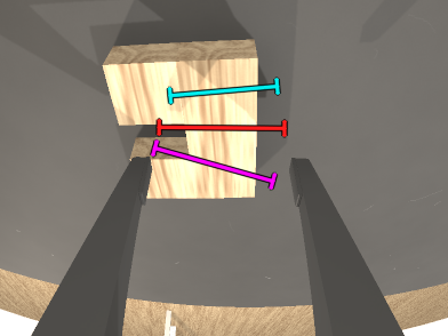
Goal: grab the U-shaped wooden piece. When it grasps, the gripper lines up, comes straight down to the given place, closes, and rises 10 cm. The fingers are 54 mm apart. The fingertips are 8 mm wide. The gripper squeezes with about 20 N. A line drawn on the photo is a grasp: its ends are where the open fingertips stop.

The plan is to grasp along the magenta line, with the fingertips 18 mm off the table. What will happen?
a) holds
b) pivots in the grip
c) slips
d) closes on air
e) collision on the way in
d
